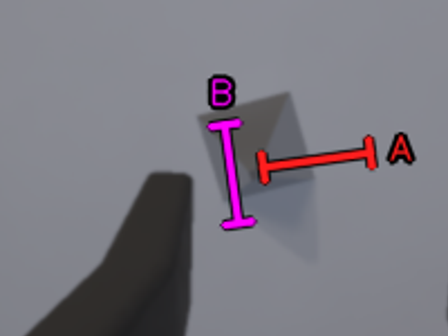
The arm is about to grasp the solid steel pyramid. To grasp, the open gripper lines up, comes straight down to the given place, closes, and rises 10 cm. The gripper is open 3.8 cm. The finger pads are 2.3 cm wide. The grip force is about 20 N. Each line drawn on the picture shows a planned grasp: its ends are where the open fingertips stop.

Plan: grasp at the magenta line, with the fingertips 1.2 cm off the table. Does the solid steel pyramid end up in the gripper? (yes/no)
no
